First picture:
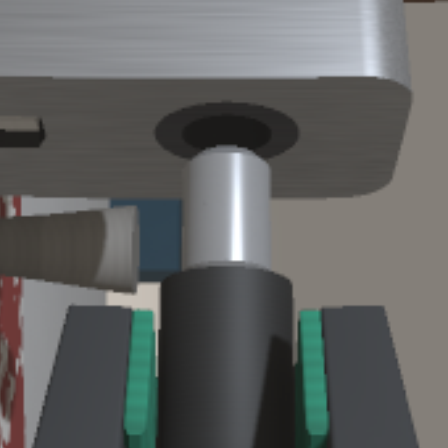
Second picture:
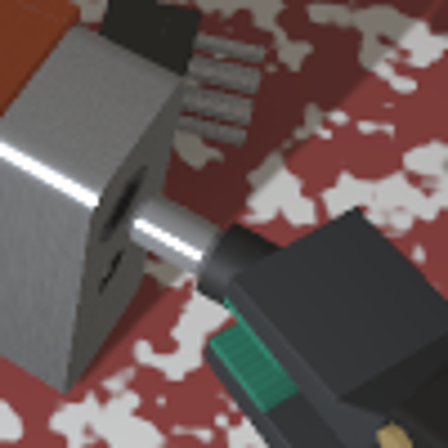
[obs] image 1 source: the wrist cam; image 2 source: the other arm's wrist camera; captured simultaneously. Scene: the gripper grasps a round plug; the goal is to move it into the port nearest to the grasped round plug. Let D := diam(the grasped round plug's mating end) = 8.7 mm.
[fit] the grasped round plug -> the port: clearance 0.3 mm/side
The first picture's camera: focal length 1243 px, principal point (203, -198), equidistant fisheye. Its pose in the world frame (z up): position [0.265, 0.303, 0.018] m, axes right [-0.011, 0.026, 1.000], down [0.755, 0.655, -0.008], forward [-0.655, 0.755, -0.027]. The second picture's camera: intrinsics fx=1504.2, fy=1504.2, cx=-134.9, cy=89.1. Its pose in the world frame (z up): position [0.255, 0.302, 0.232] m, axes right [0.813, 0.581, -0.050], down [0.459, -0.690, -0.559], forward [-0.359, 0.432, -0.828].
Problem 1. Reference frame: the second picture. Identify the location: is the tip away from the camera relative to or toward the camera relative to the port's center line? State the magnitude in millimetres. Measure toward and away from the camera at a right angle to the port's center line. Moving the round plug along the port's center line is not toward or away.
0 mm
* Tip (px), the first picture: (226, 158)
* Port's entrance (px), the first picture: (226, 134)
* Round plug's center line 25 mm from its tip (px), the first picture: (226, 395)
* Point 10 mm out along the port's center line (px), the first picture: (226, 224)
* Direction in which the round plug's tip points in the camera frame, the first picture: [0.01, -0.76, 0.66]
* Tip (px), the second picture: (138, 213)
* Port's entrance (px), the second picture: (123, 205)
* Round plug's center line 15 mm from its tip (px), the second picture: (221, 259)
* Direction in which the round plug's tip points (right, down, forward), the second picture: [-0.81, -0.46, 0.36]
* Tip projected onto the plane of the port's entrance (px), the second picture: (123, 205)
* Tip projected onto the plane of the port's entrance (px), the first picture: (226, 134)
